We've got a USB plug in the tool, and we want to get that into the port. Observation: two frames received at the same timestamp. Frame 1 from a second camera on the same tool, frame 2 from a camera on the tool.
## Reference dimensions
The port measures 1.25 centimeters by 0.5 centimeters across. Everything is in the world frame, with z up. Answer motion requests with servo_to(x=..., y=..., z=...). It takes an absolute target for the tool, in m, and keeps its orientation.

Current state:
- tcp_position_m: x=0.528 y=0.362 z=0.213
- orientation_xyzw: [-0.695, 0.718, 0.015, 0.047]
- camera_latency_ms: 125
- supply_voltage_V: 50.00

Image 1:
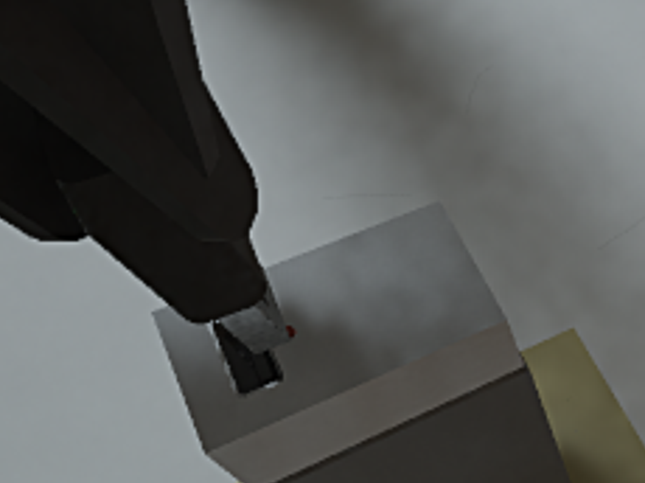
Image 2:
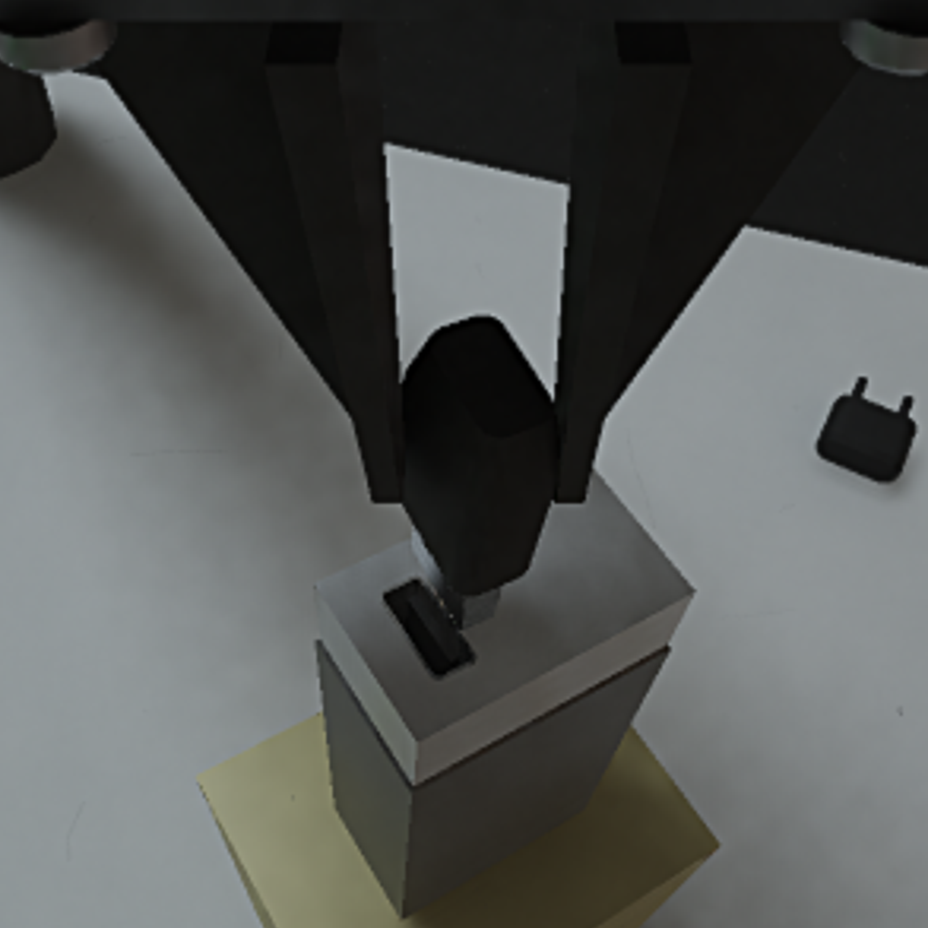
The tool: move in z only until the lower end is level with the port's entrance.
servo_to(x=0.528, y=0.362, z=0.209)

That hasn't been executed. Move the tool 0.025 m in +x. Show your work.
Now at x=0.528 y=0.362 z=0.213
Move by x=0.025 y=0.000 z=0.000
x: 0.528 + 0.025 = 0.553
y: 0.362 + 0.000 = 0.362
z: 0.213 + 0.000 = 0.213
Final answer: servo_to(x=0.553, y=0.362, z=0.213)
